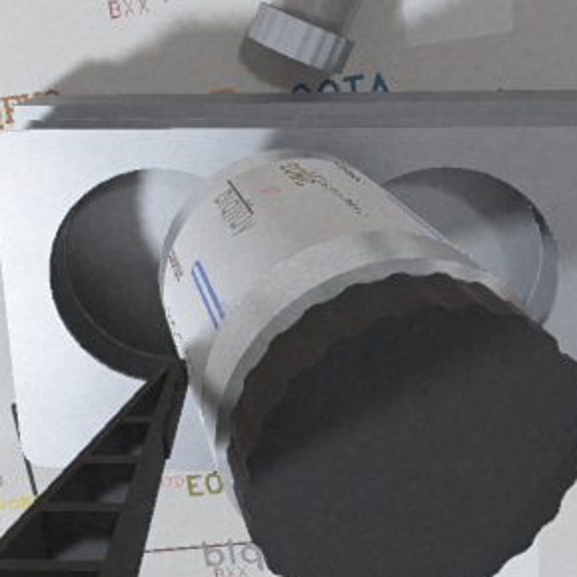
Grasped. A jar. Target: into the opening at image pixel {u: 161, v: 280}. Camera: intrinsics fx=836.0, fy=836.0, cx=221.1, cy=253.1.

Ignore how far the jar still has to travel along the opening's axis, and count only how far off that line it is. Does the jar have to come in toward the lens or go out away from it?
out

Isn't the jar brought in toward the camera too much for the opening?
Yes

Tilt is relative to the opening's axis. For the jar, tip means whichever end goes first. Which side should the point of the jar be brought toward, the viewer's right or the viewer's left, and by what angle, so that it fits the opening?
The viewer's right, 16°

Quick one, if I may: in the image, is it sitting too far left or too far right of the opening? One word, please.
right
